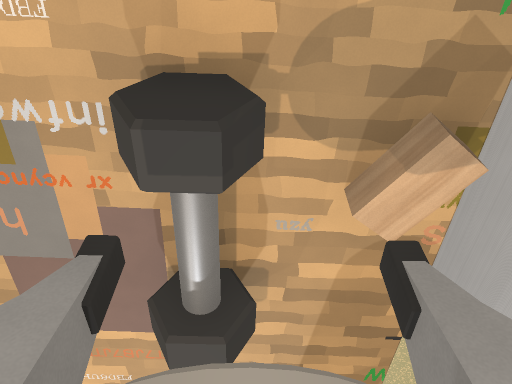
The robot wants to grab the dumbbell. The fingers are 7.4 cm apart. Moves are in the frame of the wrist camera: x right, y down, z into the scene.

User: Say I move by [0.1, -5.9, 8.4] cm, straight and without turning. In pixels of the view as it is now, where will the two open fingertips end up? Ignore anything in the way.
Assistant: [180, 106] and [330, 109]

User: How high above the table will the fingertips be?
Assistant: 1.0 cm

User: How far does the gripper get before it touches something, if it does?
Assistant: About 5.3 cm
